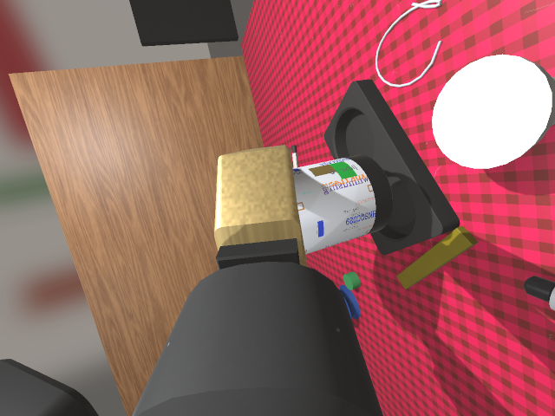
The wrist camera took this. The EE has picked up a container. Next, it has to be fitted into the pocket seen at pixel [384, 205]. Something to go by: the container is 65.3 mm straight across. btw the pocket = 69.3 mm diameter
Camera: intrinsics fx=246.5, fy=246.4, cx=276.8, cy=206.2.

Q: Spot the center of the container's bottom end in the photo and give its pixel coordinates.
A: (365, 193)
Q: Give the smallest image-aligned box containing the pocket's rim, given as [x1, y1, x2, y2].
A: [361, 171, 413, 239]
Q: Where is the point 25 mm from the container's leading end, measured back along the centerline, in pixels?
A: (339, 200)
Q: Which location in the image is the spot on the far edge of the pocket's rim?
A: (363, 210)
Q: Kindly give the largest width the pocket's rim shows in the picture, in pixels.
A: 71
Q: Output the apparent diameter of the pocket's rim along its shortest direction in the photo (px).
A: 48
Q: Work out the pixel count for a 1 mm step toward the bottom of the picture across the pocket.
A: 1.0
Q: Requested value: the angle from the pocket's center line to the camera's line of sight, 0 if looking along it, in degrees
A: 51
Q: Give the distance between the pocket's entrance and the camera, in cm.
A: 26.6 cm
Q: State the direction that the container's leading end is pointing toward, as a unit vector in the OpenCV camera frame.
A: [0.93, -0.24, 0.28]
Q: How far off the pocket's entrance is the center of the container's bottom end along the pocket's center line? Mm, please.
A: 37.8 mm
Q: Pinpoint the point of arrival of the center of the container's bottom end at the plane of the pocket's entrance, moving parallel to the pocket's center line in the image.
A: (400, 183)
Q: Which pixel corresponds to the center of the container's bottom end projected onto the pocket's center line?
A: (352, 215)
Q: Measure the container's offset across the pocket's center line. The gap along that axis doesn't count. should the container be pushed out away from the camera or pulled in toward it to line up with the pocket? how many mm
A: pushed out away from the camera, 29.3 mm
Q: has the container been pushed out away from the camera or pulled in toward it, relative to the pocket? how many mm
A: pulled in toward the camera, 29.3 mm
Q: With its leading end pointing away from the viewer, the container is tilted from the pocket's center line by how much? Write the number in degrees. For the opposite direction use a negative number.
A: 0
